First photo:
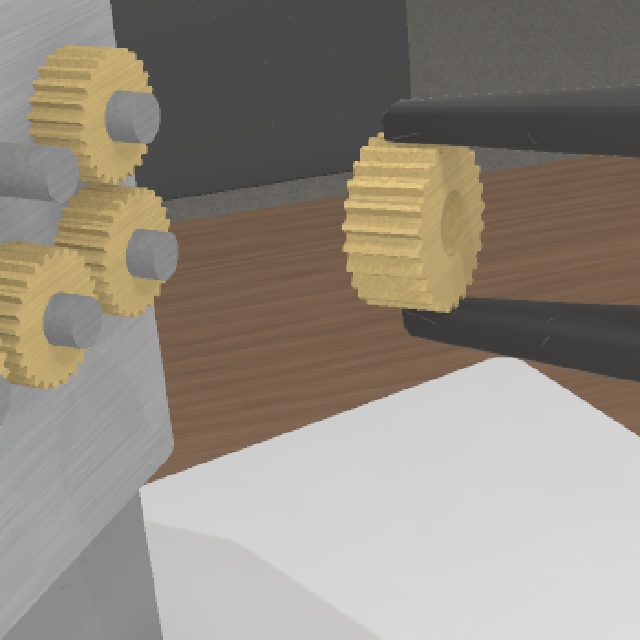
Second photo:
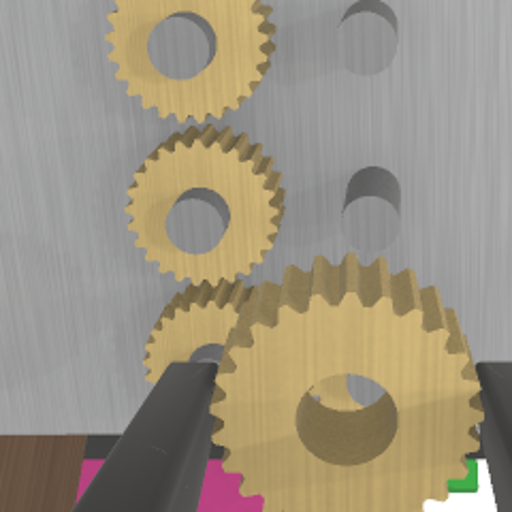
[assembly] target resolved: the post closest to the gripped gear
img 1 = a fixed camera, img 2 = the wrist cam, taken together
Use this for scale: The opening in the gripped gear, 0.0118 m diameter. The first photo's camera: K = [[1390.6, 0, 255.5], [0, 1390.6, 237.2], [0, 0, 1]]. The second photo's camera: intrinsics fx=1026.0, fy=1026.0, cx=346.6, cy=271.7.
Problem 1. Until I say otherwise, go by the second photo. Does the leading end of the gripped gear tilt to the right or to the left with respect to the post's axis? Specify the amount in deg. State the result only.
left, 2.9°
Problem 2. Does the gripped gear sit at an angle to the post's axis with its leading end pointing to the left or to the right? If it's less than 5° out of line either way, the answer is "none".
none
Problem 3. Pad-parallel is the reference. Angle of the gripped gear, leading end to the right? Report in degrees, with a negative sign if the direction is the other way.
0.0
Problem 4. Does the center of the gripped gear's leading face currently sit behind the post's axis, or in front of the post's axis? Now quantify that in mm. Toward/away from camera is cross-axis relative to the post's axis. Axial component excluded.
in front, 4.4 mm
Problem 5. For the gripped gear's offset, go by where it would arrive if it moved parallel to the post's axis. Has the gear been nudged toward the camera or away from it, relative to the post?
Toward it
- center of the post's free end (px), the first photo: (62, 175)
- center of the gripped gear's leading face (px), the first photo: (380, 219)
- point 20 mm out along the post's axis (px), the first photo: (145, 183)
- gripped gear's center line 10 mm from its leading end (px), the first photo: (431, 222)
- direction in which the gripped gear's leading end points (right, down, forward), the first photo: [-0.87, -0.06, 0.49]
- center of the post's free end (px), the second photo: (370, 224)
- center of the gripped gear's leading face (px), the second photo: (346, 369)
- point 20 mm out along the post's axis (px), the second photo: (366, 260)
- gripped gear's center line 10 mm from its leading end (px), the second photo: (346, 404)
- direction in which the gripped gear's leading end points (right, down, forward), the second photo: [0.00, -0.33, 0.95]
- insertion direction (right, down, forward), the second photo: [0.05, -0.36, 0.93]
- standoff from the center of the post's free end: 72.3 mm
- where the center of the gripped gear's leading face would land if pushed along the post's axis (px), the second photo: (367, 202)
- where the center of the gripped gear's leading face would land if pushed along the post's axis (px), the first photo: (51, 185)
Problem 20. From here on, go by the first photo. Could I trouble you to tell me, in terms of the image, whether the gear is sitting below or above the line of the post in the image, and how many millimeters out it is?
Below, 2.4 mm
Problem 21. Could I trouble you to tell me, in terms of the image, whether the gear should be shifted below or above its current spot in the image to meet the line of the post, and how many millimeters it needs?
Above, 2.4 mm
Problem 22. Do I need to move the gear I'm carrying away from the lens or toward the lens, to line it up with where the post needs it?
I need to move it away from the lens.
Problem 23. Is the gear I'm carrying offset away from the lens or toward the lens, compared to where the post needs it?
It's offset toward the lens.
